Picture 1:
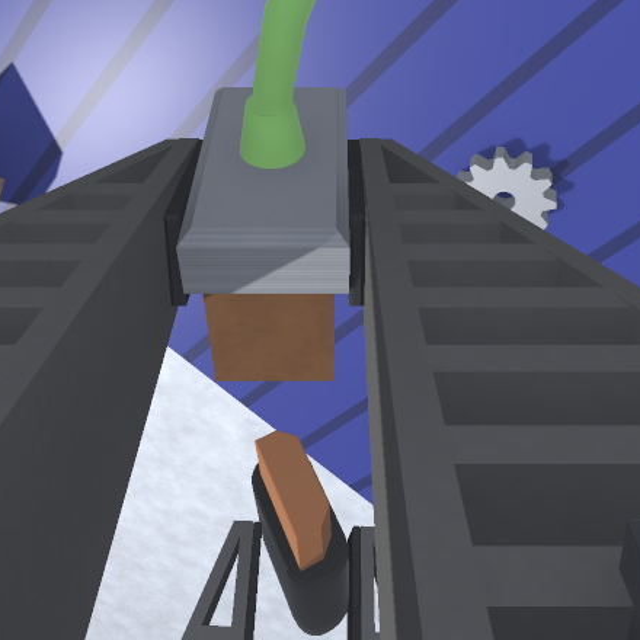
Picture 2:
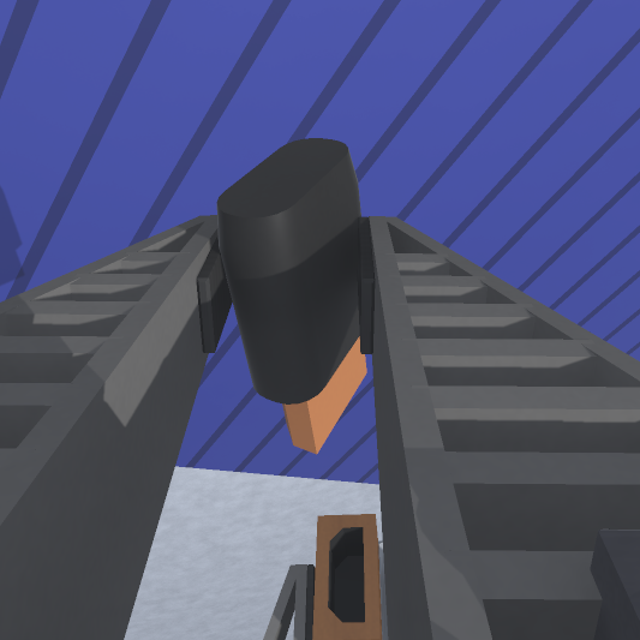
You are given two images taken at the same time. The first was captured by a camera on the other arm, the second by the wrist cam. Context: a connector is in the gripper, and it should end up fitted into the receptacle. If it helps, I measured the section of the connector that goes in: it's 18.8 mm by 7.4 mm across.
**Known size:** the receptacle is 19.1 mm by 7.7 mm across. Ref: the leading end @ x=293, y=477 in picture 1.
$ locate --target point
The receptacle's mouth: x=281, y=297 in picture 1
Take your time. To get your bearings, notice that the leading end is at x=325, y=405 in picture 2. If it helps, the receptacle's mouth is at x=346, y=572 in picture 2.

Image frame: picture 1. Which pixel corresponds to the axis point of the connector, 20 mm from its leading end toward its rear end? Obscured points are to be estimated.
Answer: x=299, y=525
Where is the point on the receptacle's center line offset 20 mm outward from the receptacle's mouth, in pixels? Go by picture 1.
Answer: x=287, y=392
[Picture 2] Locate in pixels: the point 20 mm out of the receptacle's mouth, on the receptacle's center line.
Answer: x=338, y=526
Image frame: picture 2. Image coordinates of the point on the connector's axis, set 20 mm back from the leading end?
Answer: x=310, y=317
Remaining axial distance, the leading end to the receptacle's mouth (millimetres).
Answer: 52 mm
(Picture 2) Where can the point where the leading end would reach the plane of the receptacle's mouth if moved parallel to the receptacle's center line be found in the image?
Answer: x=347, y=547
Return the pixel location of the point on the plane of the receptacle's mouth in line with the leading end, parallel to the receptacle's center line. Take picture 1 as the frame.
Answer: x=281, y=268
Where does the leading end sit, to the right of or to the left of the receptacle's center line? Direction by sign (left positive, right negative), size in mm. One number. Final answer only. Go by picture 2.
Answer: -1
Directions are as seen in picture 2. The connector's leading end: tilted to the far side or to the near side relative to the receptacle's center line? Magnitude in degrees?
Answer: 5.4 degrees to the near side
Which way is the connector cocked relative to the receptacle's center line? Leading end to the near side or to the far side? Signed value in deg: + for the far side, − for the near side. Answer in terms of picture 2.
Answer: -5.4
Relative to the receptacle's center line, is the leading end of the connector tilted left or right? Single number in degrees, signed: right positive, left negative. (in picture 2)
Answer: 0.3
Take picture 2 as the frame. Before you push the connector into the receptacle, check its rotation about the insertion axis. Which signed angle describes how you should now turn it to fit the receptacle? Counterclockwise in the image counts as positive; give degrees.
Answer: +26.3°
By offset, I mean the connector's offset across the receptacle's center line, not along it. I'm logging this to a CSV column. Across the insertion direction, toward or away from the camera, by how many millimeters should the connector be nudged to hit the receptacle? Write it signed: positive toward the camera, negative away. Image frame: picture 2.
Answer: 5
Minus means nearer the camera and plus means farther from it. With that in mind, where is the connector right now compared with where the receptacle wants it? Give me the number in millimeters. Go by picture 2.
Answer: +5 mm
